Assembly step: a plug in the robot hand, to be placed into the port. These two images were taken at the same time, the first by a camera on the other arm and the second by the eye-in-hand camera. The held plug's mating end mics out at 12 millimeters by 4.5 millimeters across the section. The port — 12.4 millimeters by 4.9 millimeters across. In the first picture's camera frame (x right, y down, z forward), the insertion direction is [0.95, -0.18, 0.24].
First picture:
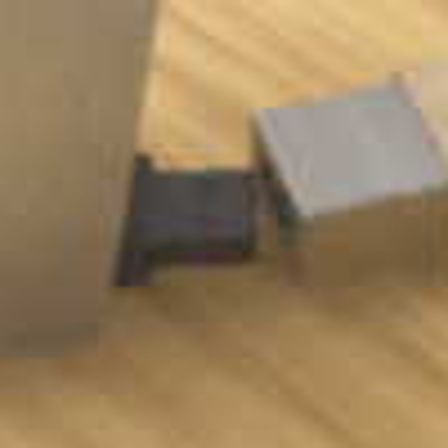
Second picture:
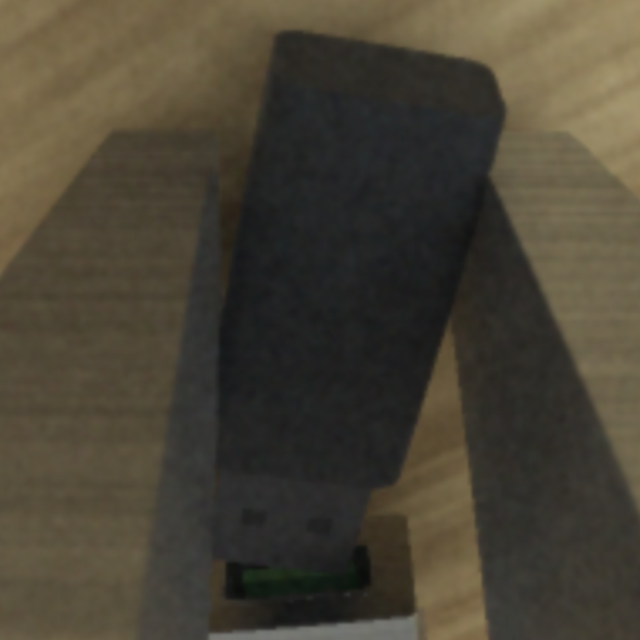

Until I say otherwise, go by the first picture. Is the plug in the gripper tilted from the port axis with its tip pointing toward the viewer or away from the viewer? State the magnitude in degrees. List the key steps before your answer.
If it were straight, the plug would be seen about 78° from end-on
It's seen about 91° from end-on
Its rear end leans 91 - 78 = 13° away from the viewer, so its tip points toward the viewer
Answer: 13 degrees toward

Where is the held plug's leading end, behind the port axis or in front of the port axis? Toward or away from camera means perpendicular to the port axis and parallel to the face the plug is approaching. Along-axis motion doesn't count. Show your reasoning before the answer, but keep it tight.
The first picture: tip at (256, 215), port at (275, 199)
The second picture: tip at (275, 549), port at (297, 573)
Let g be the gap along the axis, d the offset away from the first picture's camera, and s the offset downward in the first picture
s ≈ 1.2 mm
In the first picture it looks 2.6 mm out along the axis: 0.98 g + 0.21 d = 2.6
In the second picture it looks -1.5 mm across the axis (right is positive): 0.81 d - 0.59 s = -1.5
Solving: g = 2.9 mm, d = -1.0 mm
Answer: In front

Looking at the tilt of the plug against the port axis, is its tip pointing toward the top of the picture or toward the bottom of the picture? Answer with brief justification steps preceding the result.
Tip at (256, 215)
10 mm back along its center line: (169, 218)
If it were straight, that would be at (172, 234)
The difference has a component of 16.8 px toward the top of the picture
At about 8.8 px/mm, that's 16.8 / 8.8 = 1.9 mm
Its rear end leans asin(1.9 / 10) = 11° that way, so its tip points toward the bottom of the picture
Answer: Down
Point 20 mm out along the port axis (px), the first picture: (108, 238)
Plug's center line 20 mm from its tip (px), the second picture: (319, 364)
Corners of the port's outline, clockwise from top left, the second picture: (226, 558), (368, 545), (371, 588), (224, 600)
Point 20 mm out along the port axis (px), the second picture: (265, 395)
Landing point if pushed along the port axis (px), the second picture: (279, 572)
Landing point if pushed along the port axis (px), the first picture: (279, 209)
